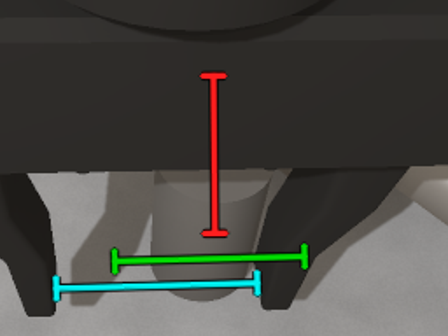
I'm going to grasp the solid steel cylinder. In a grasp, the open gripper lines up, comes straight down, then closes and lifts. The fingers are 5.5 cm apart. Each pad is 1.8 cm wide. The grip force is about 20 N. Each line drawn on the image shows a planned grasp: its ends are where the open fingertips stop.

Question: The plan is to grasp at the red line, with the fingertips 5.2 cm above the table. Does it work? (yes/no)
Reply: no
